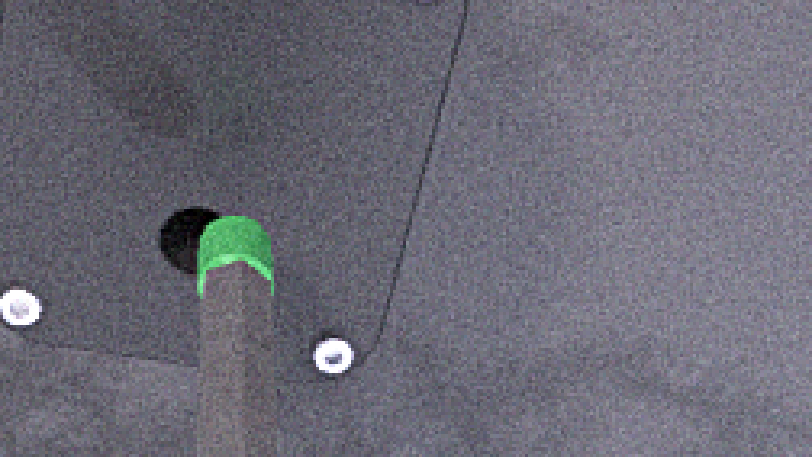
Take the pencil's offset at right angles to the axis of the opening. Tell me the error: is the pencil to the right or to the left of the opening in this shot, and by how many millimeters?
To the right, 4.3 millimeters
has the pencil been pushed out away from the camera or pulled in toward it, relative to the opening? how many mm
pulled in toward the camera, 7.3 mm
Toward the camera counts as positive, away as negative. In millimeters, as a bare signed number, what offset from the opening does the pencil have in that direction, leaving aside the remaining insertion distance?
7.3
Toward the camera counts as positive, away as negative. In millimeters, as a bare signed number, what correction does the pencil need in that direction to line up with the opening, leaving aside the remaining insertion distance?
-7.3
